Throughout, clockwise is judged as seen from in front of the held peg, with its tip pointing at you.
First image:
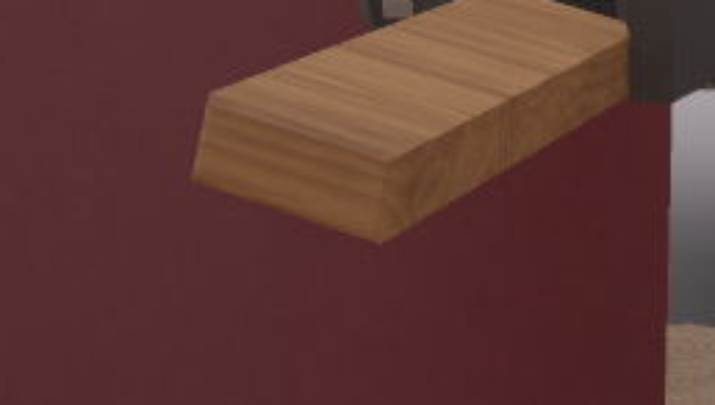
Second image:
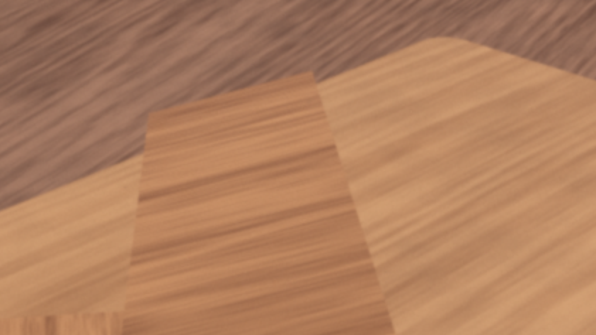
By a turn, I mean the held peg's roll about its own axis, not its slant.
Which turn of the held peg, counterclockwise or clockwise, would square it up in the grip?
counterclockwise

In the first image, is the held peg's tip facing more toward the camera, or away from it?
toward

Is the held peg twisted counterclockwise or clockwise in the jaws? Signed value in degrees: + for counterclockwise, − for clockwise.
-14
